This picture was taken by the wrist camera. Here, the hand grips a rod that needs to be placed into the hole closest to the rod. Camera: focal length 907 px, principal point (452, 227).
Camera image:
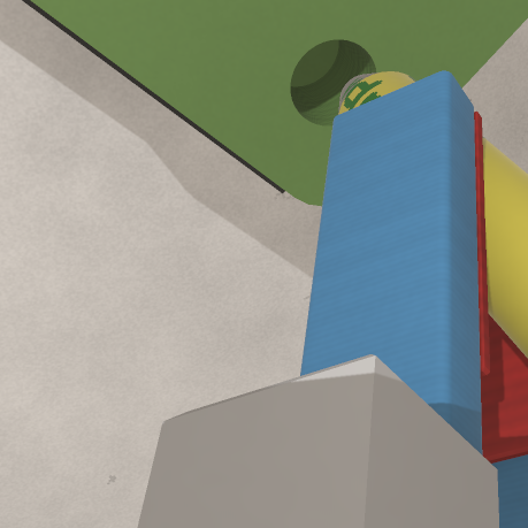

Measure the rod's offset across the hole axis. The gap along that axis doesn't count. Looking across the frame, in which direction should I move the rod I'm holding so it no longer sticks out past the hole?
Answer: To the left.
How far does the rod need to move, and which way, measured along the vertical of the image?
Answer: 1 mm toward the bottom
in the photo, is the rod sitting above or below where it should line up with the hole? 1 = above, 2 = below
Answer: 1
